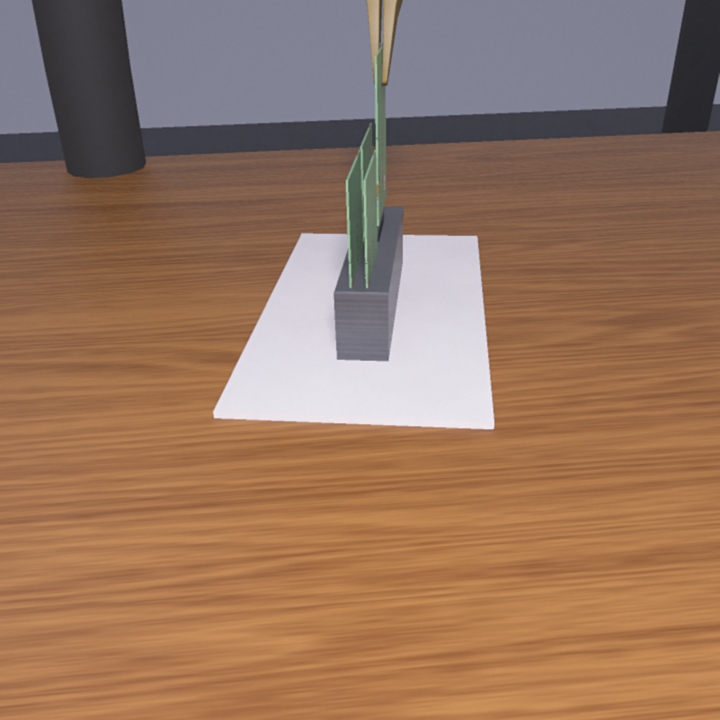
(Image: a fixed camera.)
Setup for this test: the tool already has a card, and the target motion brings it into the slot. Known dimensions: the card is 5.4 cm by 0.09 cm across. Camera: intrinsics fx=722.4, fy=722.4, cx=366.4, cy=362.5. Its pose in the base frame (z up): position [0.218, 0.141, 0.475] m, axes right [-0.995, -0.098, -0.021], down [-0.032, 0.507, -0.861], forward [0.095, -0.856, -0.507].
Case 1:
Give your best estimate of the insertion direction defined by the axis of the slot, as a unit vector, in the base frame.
[0.00, 0.00, -1.00]

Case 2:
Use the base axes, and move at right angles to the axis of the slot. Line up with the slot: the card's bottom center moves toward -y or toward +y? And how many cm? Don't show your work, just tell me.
0.01 cm -y

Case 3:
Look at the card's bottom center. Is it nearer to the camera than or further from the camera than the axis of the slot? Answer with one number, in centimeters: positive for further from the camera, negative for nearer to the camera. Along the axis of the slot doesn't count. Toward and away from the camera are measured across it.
-0.01

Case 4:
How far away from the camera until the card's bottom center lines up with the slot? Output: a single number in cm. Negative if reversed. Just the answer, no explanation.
0.01

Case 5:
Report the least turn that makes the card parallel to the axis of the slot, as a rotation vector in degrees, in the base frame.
[0, 0, 0]

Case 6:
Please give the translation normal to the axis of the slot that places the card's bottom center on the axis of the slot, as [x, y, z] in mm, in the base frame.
[0.2, -0.1, 0.0]

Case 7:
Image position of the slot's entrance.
(381, 224)

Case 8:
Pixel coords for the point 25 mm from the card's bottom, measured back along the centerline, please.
(381, 167)

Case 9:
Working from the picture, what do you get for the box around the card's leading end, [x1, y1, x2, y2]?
[377, 196, 386, 225]

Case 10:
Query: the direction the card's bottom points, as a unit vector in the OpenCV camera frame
[0.02, 0.86, 0.51]

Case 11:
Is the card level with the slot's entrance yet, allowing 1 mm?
No

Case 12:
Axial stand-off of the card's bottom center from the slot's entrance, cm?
0.86 cm

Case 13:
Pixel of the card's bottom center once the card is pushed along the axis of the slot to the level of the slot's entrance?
(382, 224)
